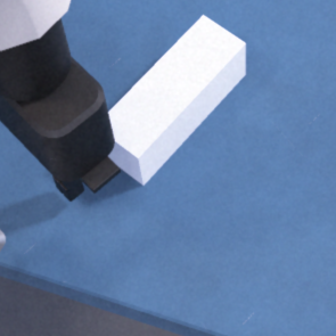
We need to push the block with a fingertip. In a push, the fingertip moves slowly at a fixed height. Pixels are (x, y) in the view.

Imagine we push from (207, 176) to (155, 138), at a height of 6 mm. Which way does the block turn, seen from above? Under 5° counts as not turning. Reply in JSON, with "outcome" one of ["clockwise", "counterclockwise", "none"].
{"outcome": "clockwise"}
